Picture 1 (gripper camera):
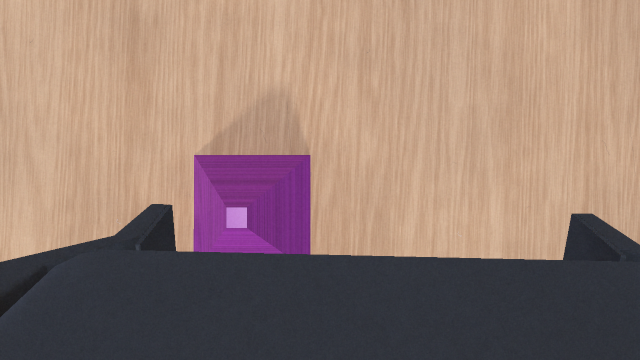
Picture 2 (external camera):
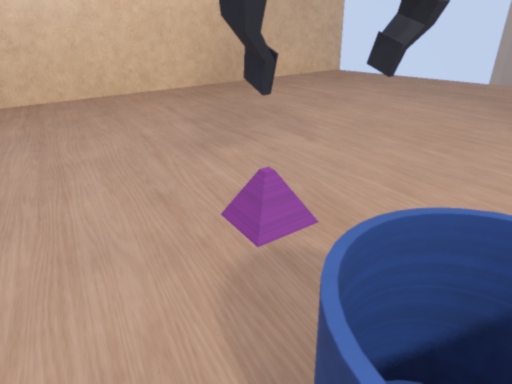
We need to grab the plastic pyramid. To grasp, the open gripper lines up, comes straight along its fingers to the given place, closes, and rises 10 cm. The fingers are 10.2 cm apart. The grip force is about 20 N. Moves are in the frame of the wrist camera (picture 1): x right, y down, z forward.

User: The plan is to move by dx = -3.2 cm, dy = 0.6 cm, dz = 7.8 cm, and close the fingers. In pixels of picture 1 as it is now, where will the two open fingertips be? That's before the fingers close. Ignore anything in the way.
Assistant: [151, 236] and [395, 241]

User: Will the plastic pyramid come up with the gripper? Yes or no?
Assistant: No

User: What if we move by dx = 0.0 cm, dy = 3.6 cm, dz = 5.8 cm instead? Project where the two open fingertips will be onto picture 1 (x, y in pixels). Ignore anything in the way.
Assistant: [219, 320] and [489, 327]

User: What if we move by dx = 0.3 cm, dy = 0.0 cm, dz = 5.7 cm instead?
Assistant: [226, 225] and [498, 231]

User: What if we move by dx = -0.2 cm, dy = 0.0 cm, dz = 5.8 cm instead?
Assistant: [215, 225] and [484, 231]
